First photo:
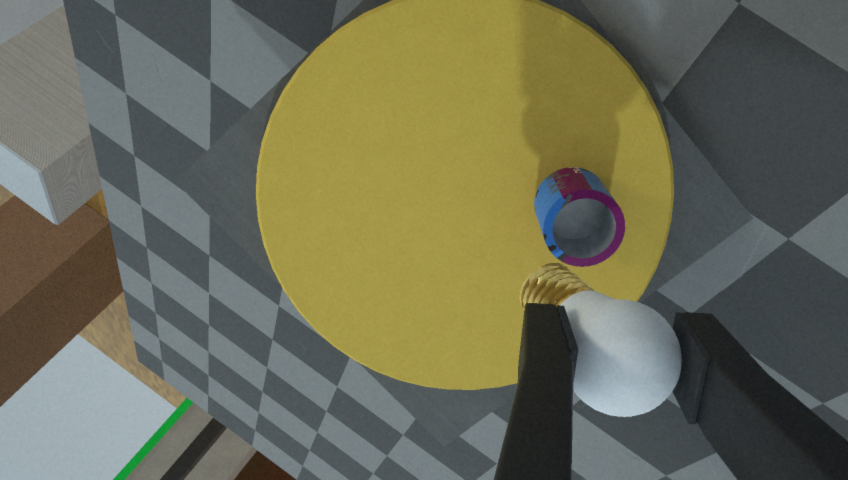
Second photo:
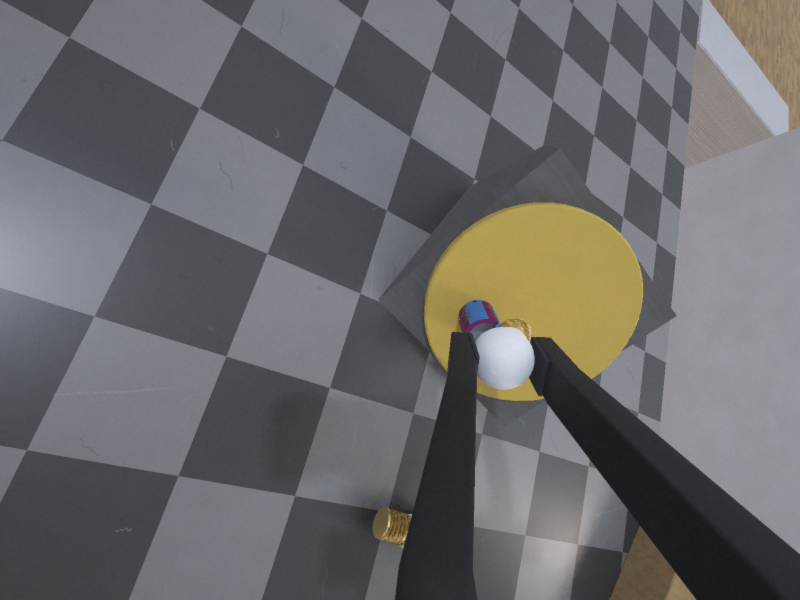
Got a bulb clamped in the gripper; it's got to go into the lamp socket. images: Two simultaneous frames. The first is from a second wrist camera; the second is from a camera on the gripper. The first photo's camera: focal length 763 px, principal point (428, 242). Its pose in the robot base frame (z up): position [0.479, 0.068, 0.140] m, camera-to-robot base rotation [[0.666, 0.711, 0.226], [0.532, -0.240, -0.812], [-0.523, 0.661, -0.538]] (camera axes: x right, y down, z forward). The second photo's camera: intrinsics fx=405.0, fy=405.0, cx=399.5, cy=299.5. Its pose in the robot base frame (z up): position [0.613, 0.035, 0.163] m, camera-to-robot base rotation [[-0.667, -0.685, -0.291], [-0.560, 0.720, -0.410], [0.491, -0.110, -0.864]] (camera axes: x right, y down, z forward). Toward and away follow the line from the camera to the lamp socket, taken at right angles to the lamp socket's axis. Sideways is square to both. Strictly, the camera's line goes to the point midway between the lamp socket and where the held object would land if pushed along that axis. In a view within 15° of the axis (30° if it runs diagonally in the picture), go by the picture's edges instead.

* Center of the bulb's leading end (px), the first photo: (545, 289)
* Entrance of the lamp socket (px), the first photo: (584, 228)
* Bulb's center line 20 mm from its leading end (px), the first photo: (605, 343)
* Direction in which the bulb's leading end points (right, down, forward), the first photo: [-0.38, -0.41, 0.83]
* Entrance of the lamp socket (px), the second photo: (484, 337)
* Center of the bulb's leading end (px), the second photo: (515, 332)
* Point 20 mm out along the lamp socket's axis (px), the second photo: (494, 364)
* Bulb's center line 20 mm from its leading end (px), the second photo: (505, 352)
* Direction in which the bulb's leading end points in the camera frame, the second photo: [0.42, -0.26, 0.87]
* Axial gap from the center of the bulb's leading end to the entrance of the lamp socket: 12 mm
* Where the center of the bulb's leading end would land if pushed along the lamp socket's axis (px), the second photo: (508, 318)
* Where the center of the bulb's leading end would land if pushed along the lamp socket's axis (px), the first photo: (539, 267)

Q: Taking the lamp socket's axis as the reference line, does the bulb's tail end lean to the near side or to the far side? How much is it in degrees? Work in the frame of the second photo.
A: Near side, 17°

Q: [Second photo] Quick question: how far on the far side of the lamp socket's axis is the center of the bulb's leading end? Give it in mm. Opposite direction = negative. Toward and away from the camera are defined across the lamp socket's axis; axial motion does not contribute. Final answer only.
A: -4

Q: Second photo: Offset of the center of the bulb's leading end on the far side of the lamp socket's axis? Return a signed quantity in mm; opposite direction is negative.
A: -4

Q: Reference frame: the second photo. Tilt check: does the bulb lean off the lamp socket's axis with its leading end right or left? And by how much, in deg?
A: Right, 19°

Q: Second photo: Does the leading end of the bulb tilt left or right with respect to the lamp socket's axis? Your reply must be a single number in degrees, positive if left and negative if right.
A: -19

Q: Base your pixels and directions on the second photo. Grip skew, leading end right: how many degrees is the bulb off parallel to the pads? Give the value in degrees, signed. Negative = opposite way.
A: +24

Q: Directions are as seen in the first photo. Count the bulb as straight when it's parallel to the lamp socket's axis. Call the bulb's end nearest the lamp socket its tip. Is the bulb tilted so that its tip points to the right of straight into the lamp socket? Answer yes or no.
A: no

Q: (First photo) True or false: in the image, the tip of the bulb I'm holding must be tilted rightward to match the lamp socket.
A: True

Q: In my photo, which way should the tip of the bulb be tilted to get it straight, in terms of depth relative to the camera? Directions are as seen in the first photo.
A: Away from the camera

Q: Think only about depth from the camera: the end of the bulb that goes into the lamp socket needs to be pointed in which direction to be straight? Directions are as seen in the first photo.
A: Away from the camera

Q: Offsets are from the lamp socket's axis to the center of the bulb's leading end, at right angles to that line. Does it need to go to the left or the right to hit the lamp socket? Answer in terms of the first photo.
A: right

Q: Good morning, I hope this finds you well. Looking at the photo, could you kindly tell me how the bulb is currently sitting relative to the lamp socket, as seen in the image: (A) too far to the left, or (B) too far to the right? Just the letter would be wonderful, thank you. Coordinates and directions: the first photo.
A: A
